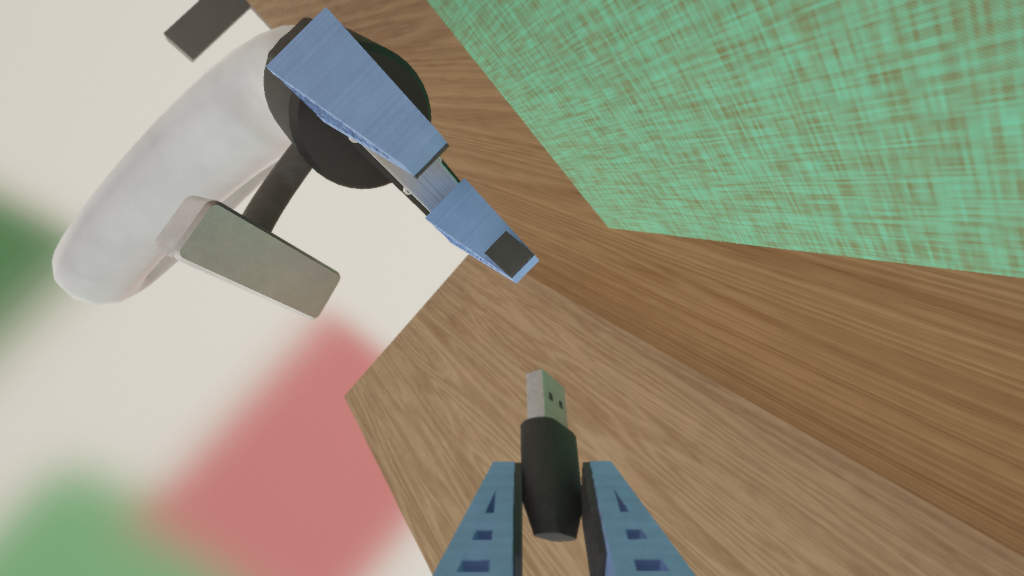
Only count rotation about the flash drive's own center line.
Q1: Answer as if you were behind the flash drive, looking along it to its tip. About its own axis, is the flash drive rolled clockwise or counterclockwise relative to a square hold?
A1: Counterclockwise
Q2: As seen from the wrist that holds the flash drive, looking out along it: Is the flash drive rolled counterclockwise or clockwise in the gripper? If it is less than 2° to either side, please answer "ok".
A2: Counterclockwise
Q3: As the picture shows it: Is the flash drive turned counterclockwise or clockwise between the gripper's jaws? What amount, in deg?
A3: 29.0° counterclockwise
